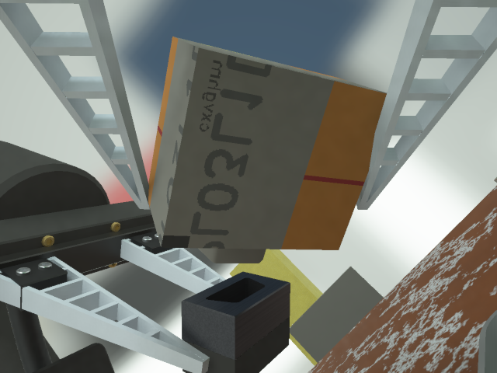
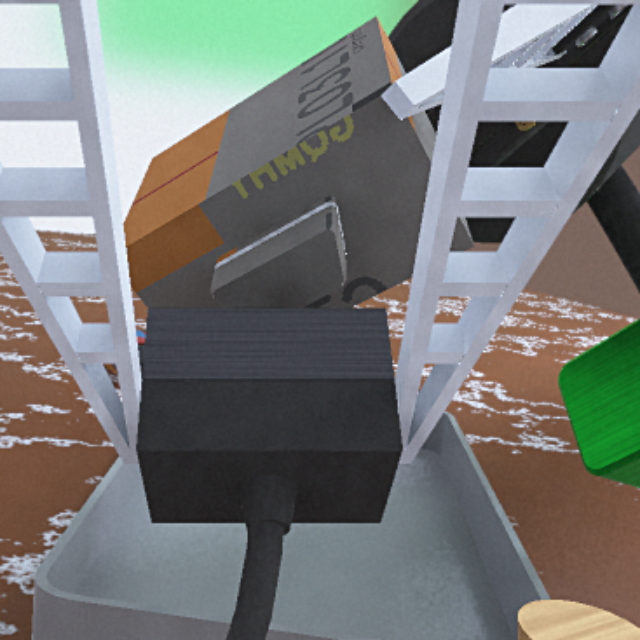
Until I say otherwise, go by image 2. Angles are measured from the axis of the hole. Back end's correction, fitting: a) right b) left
b
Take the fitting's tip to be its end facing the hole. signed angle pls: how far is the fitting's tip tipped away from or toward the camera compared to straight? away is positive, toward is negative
-19.6°
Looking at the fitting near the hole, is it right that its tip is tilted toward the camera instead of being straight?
Yes
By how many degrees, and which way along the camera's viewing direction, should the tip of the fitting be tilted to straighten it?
19.6° away from the camera
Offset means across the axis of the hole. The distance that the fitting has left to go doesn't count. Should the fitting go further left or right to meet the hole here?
left
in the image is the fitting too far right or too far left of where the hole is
too far right
